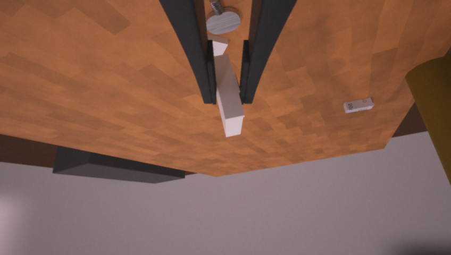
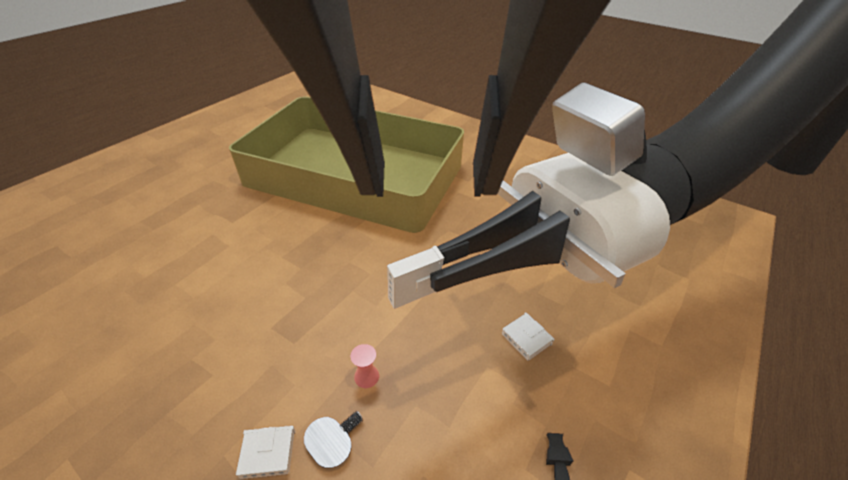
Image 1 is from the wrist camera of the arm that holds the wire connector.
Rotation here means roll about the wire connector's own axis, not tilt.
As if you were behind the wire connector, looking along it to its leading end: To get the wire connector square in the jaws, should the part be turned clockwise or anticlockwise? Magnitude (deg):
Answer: 13° clockwise
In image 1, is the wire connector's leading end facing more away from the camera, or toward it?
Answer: Away
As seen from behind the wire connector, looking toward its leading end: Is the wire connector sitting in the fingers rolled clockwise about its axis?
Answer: No
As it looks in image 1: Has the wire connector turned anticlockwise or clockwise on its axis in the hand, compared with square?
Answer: Anticlockwise
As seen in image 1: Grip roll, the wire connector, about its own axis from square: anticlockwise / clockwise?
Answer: Anticlockwise
